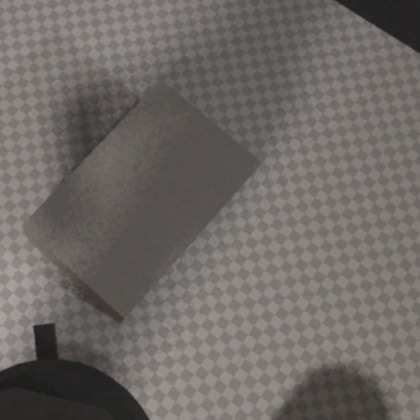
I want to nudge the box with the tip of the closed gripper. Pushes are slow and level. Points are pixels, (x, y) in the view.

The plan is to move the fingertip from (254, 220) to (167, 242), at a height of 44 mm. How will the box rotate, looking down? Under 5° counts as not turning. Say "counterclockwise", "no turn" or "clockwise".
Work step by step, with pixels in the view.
In the view, it goes mostly left.
The center of mass is at (140, 204). Projected to the push's height, it's at (141, 199).
The push's line passes below the center of mass.
Pushing left, below the center of mass, turns it clockwise.
Answer: clockwise
